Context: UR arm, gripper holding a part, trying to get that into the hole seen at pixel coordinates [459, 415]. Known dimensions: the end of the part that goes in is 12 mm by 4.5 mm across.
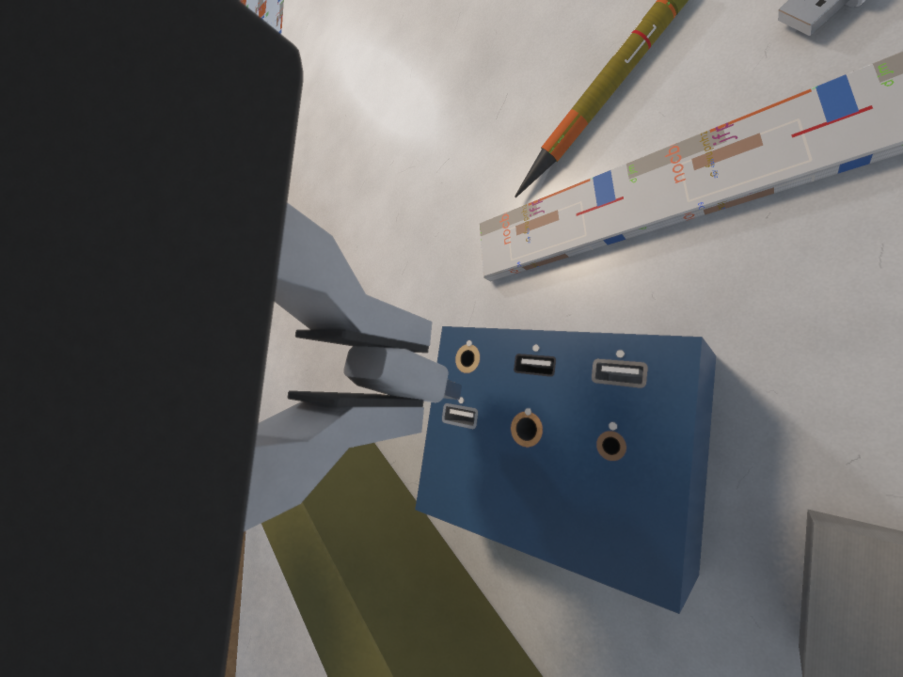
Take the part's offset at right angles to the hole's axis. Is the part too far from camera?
No
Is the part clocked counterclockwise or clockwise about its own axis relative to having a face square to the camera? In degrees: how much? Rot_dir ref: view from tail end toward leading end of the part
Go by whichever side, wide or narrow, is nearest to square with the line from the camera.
counterclockwise, 11°
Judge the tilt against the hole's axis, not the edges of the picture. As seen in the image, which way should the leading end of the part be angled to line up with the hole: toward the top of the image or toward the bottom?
top
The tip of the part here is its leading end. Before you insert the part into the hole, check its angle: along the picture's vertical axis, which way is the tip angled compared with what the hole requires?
Down
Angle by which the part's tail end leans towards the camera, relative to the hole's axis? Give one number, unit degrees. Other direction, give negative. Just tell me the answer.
3
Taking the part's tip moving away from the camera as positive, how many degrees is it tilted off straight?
3°
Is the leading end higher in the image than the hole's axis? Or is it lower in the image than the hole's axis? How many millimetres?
higher, 7.4 mm
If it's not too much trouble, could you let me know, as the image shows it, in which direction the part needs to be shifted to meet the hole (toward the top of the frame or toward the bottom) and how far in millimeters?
Toward the bottom of the frame, 7.4 mm
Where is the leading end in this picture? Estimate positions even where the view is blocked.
(444, 390)
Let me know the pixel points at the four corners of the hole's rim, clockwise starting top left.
(446, 406), (475, 411), (473, 426), (444, 419)
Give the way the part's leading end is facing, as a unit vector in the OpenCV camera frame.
[0.53, 0.29, 0.79]
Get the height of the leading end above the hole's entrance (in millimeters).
14.1 mm
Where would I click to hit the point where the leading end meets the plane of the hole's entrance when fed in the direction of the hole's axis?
(470, 394)
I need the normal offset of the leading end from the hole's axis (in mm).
8.3 mm
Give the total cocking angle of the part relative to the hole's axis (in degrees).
8°
